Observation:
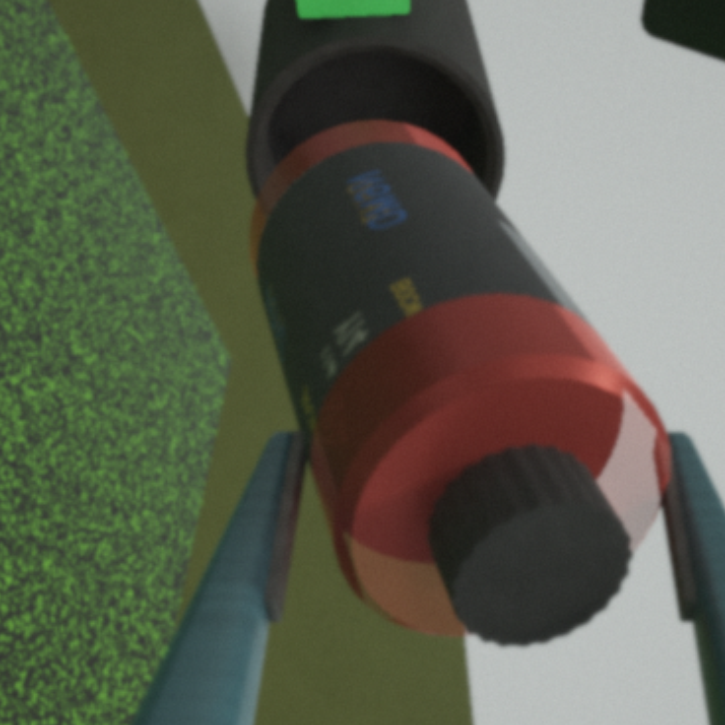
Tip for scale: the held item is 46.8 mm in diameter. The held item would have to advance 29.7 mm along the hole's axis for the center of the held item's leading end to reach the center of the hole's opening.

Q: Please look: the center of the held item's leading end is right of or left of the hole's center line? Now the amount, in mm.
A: left, 2.7 mm

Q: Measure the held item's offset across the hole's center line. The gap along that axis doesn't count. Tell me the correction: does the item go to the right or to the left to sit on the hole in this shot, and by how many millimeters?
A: To the right, 2.7 millimeters

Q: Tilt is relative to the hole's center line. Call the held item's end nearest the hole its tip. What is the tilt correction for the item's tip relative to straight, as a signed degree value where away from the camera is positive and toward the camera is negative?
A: -6.0°

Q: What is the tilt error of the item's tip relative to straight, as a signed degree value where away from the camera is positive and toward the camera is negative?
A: +6.0°

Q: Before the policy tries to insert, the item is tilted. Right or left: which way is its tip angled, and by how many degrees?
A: Left, 11.0 degrees

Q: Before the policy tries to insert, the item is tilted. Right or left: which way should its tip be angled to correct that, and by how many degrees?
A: Right, 11.0 degrees

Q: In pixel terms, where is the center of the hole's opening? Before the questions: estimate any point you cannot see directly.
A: (377, 165)

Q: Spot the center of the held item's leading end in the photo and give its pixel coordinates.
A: (368, 234)

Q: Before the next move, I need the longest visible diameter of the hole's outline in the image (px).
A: 224 px

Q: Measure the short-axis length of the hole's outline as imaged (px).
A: 204 px

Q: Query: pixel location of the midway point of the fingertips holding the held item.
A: (480, 440)

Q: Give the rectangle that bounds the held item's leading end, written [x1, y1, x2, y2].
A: [258, 127, 471, 330]

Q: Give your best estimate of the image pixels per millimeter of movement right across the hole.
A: 4.6

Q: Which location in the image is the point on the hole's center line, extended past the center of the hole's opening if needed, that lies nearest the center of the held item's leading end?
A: (382, 236)

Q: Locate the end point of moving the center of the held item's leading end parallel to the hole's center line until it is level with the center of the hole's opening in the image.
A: (364, 163)
